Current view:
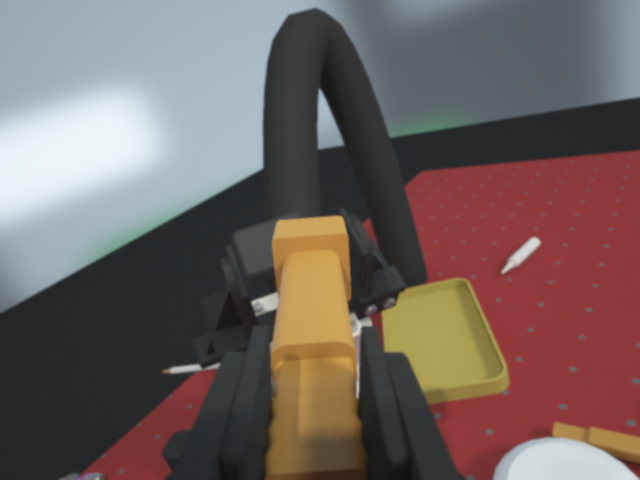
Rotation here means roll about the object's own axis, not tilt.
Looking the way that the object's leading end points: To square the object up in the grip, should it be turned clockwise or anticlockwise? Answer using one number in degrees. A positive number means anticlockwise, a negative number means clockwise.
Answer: -4.3
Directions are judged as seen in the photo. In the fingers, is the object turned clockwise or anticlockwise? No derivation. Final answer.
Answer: Anticlockwise
